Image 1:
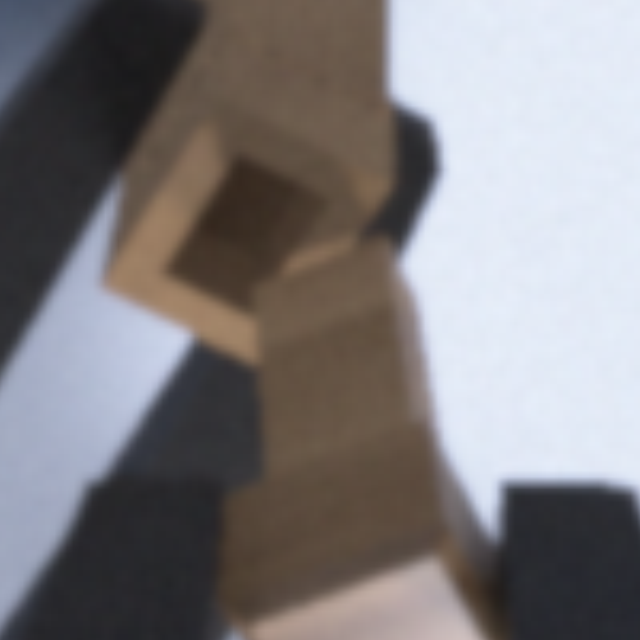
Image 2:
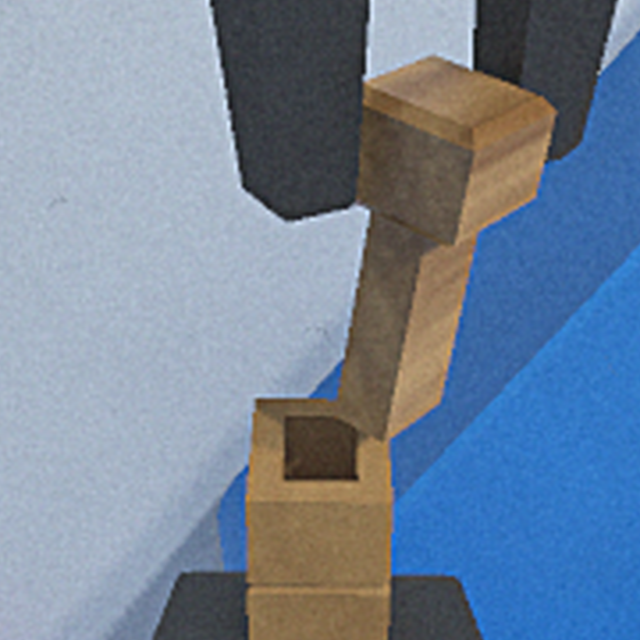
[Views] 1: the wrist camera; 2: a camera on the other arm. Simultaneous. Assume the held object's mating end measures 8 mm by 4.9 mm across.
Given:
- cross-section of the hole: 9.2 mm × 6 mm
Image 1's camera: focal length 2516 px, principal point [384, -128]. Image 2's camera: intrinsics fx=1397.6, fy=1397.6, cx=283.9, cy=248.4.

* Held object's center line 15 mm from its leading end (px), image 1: [357, 470]
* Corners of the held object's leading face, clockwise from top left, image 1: [252, 284], [384, 232], [417, 295], [287, 346]
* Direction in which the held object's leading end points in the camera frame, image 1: [-0.09, -0.47, 0.88]

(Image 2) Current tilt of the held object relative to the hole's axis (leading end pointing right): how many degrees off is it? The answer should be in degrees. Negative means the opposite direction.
-7.7

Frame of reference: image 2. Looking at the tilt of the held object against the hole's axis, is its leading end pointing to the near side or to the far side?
Far side

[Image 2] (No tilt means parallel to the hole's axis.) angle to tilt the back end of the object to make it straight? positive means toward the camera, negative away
-2.2°
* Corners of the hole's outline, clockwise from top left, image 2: [283, 415], [356, 416], [358, 482], [280, 481]
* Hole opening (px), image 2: [319, 447]

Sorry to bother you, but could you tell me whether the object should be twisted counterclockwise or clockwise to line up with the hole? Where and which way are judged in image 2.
Counterclockwise

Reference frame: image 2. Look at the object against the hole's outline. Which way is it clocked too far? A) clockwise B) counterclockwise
A
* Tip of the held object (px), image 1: [335, 290]

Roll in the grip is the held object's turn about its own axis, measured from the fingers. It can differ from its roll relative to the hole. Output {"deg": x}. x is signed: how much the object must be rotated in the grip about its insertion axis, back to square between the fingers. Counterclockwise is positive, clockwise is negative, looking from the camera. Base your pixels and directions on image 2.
{"deg": -23.4}

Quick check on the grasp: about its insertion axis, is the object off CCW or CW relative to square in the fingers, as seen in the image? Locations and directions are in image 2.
CCW
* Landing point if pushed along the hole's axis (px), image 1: [336, 263]
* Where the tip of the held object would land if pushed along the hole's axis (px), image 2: [386, 440]
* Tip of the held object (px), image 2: [387, 410]

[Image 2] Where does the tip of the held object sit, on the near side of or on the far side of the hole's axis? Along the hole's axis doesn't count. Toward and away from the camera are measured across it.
Far side

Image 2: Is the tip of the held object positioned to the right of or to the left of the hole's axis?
Right
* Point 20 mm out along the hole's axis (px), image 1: [223, 442]
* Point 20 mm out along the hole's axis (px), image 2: [321, 223]
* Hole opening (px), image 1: [244, 237]

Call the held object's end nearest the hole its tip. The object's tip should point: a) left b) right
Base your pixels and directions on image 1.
b

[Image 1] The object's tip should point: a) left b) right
b

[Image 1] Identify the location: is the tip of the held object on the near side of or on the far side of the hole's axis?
Far side

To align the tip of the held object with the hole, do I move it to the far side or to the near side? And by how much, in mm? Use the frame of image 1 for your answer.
1.3 mm to the near side
